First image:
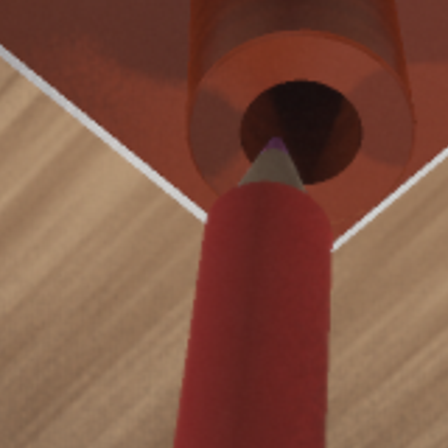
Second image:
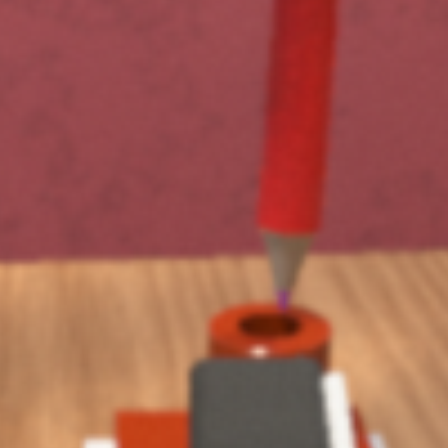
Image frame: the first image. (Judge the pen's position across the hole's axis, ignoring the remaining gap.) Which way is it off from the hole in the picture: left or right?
Left

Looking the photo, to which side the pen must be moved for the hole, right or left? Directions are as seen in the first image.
Right

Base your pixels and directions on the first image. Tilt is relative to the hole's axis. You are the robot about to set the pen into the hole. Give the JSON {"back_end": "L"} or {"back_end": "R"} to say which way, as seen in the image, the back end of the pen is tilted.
{"back_end": "L"}

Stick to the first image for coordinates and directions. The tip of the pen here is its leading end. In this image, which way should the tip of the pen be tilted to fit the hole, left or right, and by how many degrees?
Left, 4 degrees

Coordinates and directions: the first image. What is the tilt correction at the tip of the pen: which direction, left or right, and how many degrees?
Left, 4°

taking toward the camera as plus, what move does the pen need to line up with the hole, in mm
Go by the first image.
-0.8 mm
